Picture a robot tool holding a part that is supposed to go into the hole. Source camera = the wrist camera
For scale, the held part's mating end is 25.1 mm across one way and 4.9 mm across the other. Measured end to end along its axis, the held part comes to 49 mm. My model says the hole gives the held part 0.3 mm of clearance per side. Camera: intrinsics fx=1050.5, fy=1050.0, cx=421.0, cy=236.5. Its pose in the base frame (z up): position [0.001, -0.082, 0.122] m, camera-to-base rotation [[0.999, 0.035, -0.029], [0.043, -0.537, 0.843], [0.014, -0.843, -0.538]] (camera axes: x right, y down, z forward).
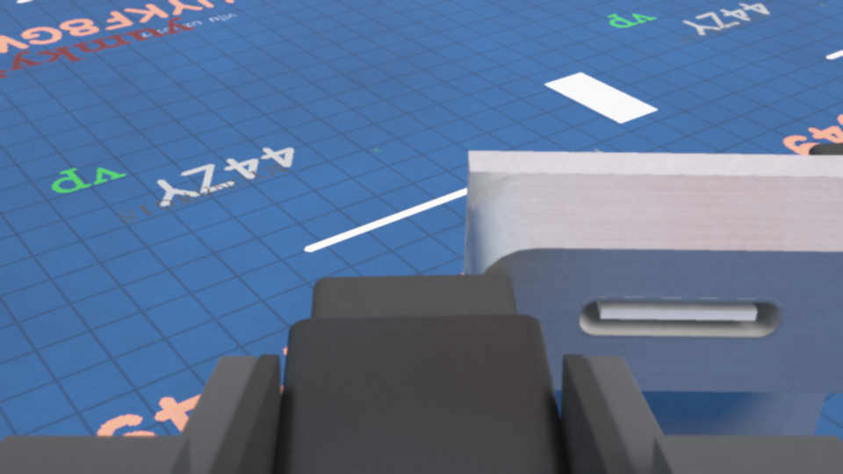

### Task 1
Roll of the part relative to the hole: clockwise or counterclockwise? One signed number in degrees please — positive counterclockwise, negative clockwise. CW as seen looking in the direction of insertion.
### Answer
1

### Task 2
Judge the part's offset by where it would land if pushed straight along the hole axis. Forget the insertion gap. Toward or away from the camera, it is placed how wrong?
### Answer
Too much toward the camera

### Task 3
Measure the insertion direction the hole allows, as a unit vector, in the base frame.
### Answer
[-0.04, 1.00, 0.00]

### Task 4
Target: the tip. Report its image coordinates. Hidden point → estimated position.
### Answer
(413, 289)

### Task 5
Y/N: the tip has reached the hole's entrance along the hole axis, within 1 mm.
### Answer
yes

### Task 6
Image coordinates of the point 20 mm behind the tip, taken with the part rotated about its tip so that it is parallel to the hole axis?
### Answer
(412, 395)

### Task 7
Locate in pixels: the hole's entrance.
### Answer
(680, 318)

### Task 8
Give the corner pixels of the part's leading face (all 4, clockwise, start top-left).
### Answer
(312, 276), (513, 272), (511, 303), (314, 306)

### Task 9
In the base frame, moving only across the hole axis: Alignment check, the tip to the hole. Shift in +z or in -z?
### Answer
-z

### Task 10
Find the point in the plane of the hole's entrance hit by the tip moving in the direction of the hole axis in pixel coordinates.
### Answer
(413, 287)

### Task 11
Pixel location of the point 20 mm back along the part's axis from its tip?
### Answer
(417, 400)

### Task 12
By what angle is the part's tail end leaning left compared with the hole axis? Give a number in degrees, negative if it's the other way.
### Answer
-1

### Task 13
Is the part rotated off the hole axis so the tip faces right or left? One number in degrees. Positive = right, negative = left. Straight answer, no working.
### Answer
-1

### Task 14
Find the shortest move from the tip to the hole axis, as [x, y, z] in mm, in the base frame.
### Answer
[34.3, 1.5, -4.5]

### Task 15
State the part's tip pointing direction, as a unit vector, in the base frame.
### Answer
[-0.08, 1.00, 0.03]

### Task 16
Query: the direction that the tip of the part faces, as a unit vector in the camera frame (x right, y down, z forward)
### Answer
[-0.03, -0.57, 0.82]

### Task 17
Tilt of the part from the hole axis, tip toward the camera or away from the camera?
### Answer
toward

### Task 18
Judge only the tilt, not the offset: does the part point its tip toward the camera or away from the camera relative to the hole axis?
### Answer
toward

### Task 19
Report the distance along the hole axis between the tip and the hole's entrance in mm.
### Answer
1 mm

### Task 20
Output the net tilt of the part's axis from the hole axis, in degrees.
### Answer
3
